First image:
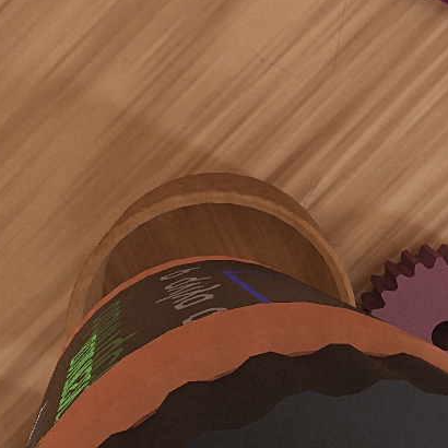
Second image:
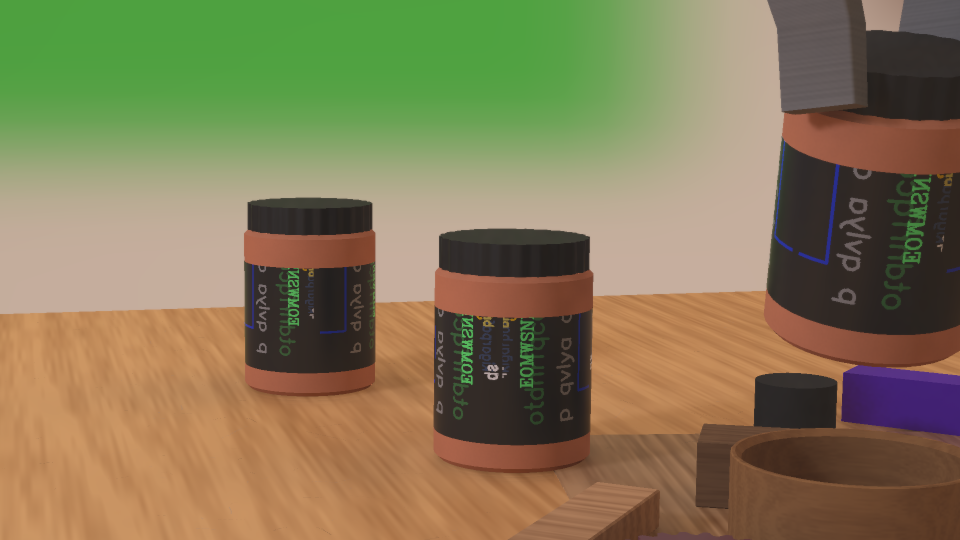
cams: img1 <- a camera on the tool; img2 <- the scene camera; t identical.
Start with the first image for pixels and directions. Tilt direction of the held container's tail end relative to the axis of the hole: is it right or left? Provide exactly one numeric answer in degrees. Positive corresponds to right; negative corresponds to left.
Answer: +9
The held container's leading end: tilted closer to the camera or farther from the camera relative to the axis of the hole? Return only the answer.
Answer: farther
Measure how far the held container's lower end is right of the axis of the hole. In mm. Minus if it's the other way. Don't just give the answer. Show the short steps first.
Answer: Leading end at x=206, y=405, hole at x=215, y=332
Gap along the axis ≈ 39.1 mm
Pushed straight in, it lands at x=211, y=330
Its miss has a component of 4.4 px left
Scale that way ≈ 3.85 px/mm
Offset = 4.4 / 3.85 = 1.1 mm
So: -1.1
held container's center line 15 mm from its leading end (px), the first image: x=218, y=431
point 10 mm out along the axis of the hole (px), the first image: x=214, y=348
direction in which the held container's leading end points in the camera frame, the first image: [-0.29, 0.01, 0.96]
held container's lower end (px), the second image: x=864, y=328
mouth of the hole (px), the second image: x=855, y=455
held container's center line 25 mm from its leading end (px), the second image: x=874, y=251
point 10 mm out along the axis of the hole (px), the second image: x=856, y=423
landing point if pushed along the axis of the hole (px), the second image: x=859, y=455
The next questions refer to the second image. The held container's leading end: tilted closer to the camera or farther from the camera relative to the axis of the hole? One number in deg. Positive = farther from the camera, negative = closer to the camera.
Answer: +13
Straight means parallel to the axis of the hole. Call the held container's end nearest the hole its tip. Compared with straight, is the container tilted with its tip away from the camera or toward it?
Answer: It's tilted with its tip away from the camera.
